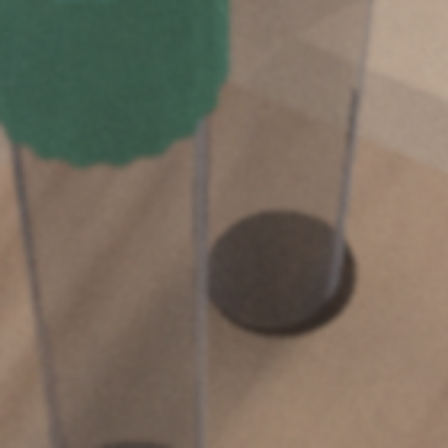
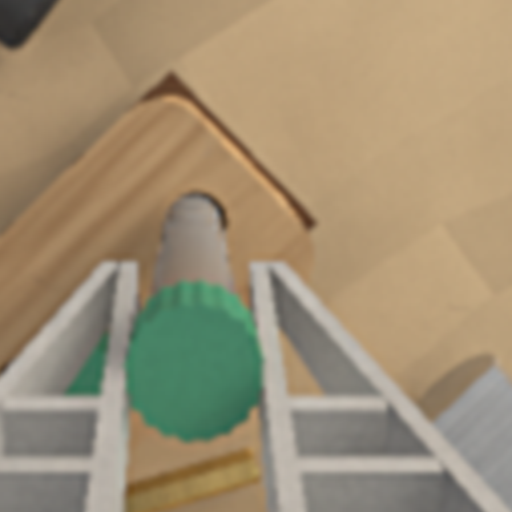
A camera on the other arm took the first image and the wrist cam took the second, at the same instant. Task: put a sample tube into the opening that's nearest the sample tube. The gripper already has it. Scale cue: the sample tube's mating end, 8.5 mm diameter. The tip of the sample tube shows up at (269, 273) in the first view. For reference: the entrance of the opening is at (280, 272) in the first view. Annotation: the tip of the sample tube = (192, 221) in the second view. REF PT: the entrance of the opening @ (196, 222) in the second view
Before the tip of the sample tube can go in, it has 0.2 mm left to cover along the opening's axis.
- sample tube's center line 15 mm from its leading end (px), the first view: (279, 126)
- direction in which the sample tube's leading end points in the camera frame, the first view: [0.07, 0.43, 0.90]
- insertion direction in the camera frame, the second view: [0.01, -0.06, 1.00]
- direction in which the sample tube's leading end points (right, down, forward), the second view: [0.00, -0.07, 1.00]
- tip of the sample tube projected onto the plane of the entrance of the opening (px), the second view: (192, 221)
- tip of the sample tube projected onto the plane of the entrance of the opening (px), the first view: (269, 275)

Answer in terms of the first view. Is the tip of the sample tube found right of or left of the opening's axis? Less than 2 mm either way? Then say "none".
none
